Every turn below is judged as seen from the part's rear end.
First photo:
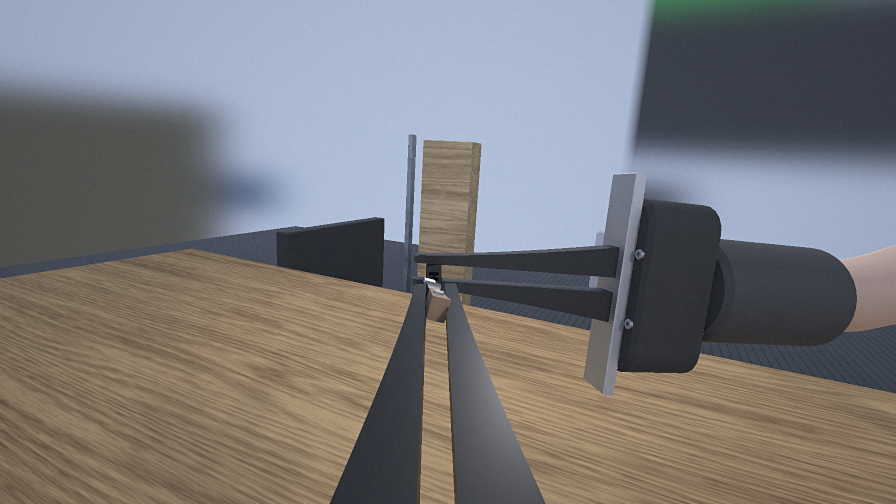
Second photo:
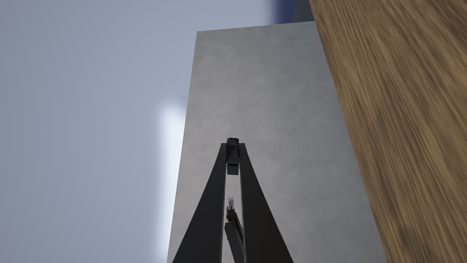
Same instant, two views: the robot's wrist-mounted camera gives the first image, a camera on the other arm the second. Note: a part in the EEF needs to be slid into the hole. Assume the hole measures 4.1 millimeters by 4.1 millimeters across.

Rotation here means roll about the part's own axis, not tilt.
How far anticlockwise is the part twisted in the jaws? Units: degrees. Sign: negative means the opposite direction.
-16
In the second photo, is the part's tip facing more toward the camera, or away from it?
Toward
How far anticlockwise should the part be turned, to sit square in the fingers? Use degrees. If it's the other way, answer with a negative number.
16
